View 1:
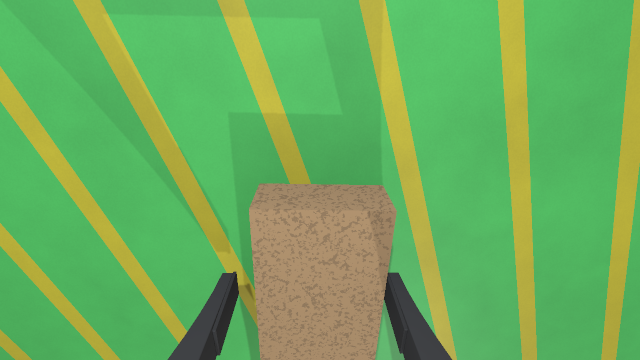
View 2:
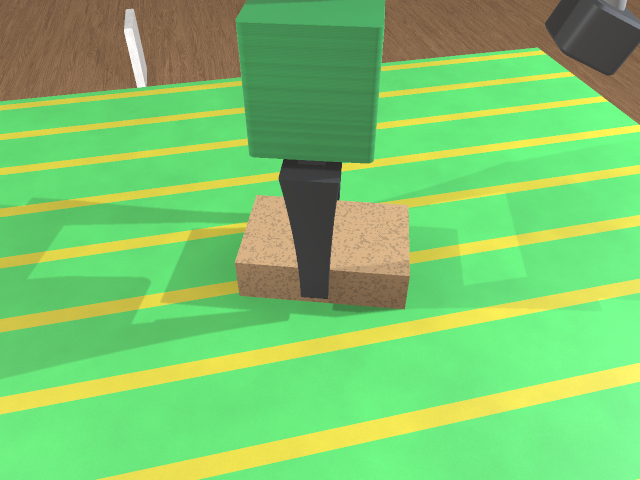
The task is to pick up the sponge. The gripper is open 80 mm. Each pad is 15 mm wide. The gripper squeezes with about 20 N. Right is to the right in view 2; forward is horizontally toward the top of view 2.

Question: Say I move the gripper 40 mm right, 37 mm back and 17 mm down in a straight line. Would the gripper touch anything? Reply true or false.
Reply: true
